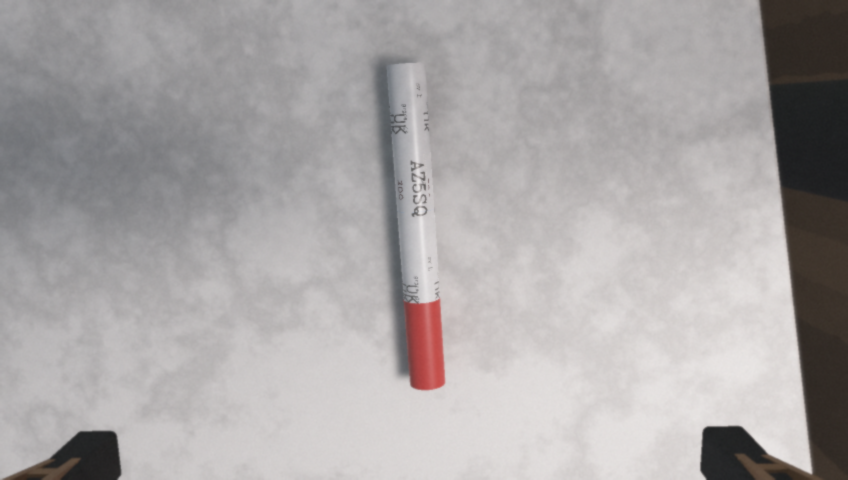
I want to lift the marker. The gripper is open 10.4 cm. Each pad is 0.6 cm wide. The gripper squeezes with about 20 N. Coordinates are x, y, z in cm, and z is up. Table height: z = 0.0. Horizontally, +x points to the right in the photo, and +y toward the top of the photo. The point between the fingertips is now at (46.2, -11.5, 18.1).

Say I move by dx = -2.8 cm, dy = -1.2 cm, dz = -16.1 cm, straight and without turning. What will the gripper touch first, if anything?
Nothing

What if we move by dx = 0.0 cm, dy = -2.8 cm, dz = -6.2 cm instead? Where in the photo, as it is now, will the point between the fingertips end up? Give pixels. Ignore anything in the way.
(417, 431)
